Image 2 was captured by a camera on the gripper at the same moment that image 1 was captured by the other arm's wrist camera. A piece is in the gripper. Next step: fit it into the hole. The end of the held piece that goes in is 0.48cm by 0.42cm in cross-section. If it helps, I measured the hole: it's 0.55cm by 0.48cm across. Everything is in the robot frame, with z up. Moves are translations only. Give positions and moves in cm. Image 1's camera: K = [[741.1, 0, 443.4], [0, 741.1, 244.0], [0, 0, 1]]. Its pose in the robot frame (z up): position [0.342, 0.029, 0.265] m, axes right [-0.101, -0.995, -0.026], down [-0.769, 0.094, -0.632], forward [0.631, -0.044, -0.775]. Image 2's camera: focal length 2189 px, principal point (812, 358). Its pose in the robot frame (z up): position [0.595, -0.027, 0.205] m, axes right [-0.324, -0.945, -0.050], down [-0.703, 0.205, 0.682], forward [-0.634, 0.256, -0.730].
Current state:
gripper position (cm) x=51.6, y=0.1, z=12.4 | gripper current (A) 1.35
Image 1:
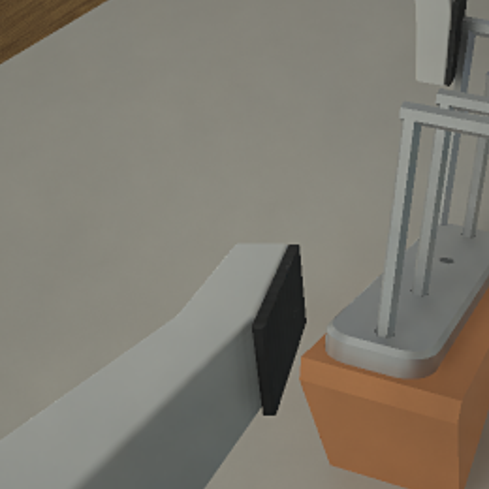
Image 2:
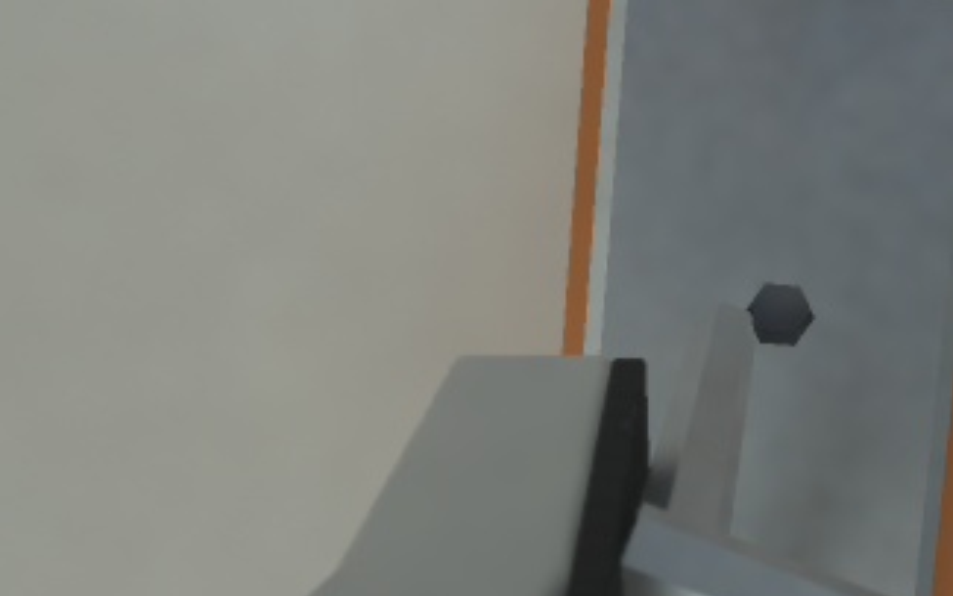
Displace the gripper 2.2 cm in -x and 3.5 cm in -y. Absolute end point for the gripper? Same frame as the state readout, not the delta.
x=49.4, y=-3.4, z=12.4
